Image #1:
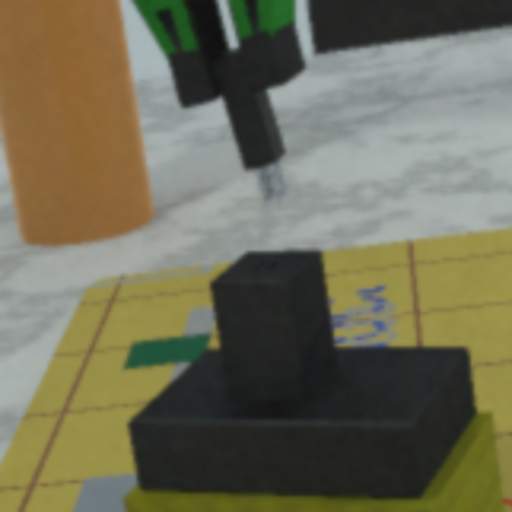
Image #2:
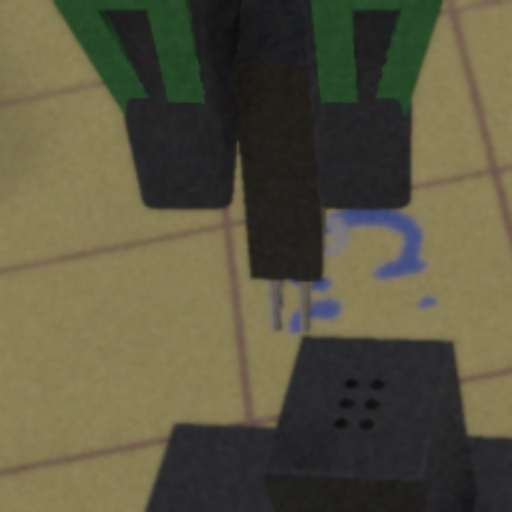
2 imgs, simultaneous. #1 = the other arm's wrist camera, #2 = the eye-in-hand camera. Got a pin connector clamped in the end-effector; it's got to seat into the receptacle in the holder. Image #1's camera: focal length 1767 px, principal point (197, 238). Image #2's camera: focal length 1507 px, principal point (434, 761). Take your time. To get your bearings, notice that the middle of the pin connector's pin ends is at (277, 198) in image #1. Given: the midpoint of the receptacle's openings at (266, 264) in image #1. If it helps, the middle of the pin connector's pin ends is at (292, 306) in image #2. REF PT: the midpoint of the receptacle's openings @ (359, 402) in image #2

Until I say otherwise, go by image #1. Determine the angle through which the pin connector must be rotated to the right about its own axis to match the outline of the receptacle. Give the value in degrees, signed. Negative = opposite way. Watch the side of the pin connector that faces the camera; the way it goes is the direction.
-9
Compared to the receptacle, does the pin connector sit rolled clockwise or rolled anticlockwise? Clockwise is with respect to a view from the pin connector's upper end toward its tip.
Anticlockwise
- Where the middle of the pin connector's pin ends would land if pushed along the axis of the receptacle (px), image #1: (286, 263)
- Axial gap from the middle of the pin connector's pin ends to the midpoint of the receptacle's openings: 12.3 mm
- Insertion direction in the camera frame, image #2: [0.12, 0.51, 0.85]
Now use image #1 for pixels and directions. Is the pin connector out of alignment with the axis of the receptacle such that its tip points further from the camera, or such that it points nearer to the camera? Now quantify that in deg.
Nearer, 5°
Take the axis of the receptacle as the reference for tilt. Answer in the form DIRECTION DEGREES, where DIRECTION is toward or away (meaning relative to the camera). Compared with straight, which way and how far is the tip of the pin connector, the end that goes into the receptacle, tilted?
toward 5
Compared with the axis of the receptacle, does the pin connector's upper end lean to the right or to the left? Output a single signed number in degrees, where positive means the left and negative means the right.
+9
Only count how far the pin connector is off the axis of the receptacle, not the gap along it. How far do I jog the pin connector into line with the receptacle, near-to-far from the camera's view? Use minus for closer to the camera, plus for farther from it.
+1.1 mm
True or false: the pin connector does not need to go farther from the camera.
False
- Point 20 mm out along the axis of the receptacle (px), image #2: (320, 234)
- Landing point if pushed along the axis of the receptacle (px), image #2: (318, 404)
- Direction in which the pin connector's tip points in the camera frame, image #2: [-0.04, 0.47, 0.88]
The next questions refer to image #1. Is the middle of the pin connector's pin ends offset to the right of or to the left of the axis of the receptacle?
Right
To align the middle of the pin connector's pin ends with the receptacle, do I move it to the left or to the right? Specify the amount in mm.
Left, 3.8 mm
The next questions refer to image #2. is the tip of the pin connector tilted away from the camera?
yes
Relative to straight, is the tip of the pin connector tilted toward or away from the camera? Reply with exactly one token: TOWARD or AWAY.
AWAY
